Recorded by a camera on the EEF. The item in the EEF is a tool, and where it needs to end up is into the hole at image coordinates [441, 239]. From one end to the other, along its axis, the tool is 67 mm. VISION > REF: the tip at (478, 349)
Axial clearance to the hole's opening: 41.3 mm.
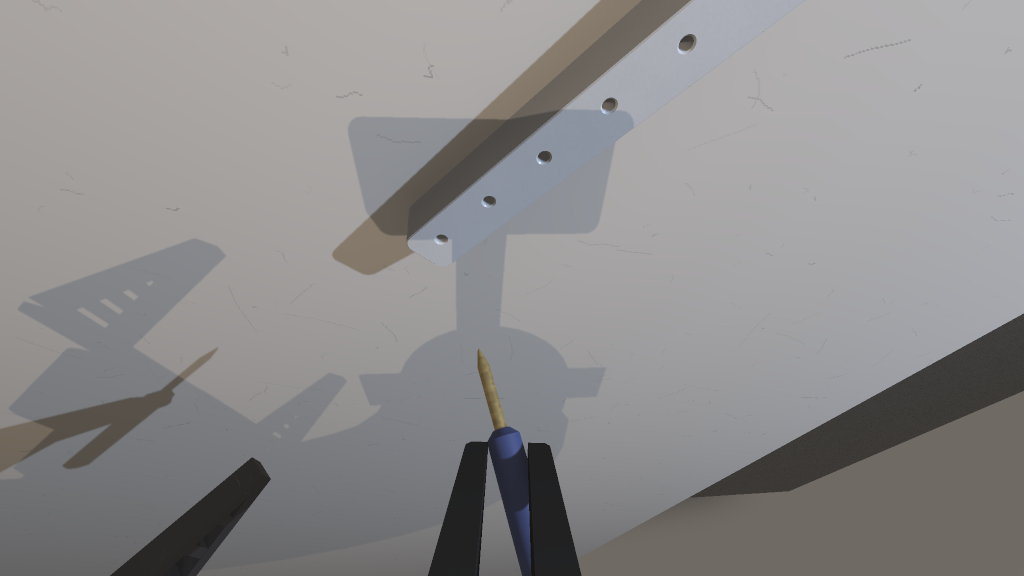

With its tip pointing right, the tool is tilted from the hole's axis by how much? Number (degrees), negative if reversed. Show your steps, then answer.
Tip at (478, 349)
30 mm back along its center line: (511, 466)
If it were straight, that would be at (486, 464)
The difference has a component of 27.3 px right
At about 4.35 px/mm, that's 27.3 / 4.35 = 6.3 mm
Its tail end leans asin(6.3 / 30) = 12° that way, so its tip points left
Final answer: -12
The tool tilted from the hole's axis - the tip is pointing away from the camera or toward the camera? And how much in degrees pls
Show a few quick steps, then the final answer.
If it were straight, the tool would be seen about 58° from end-on
It's seen about 73° from end-on
Its tail end leans 73 - 58 = 15° away from the camera, so its tip points toward the camera
Final answer: Toward, 15°
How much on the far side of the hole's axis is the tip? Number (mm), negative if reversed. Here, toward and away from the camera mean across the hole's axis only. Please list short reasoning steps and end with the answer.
Tip at (478, 349), hole at (441, 239)
Gap along the axis ≈ 41.3 mm
Pushed straight in, it lands at (471, 241)
Its miss has a component of 2.0 px away from the camera
Scale that way ≈ 2.25 px/mm
Offset = 2.0 / 2.25 = 0.9 mm
Final answer: 0.9
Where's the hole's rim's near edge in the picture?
(440, 235)
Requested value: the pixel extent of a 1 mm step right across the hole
3.1
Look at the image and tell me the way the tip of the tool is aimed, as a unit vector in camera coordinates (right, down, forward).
[-0.29, -0.87, 0.39]
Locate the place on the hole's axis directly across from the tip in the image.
(441, 349)
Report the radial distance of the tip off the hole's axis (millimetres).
9.7 mm
